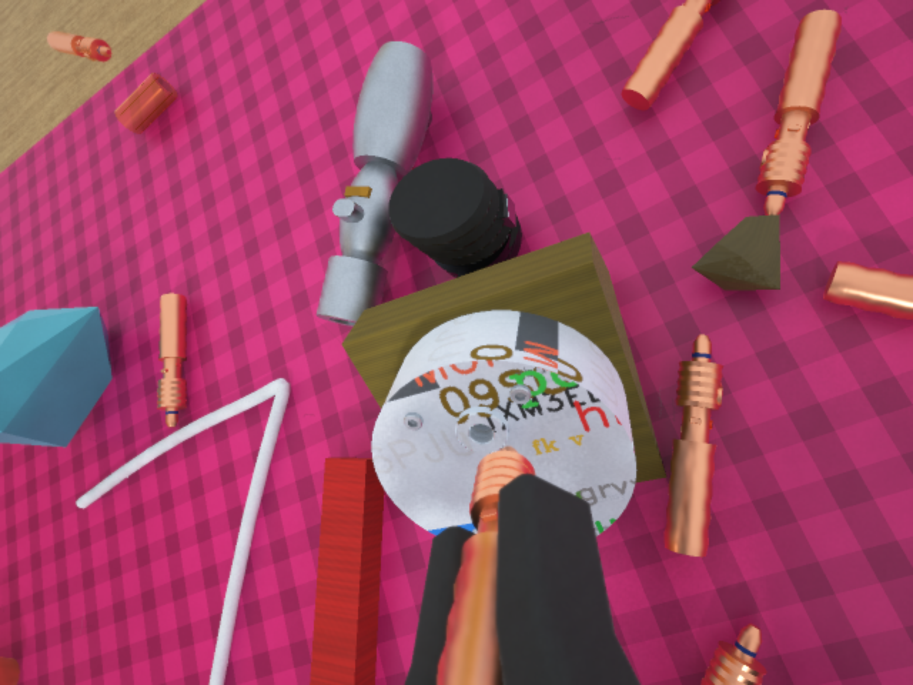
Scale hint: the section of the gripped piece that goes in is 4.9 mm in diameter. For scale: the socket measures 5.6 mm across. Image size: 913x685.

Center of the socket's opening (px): (481, 434)
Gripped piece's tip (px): (508, 451)
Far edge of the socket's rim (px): (479, 443)
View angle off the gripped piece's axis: 35 deg
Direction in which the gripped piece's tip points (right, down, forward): [0.16, -0.39, 0.91]
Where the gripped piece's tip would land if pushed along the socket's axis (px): (512, 421)
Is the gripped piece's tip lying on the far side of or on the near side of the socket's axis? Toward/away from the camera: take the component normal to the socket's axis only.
Near side
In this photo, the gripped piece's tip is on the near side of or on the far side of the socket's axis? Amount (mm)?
Near side, 5.4 mm
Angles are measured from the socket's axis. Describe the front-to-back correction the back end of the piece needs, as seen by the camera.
Leaning away from the camera
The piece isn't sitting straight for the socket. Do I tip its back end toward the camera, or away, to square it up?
Away
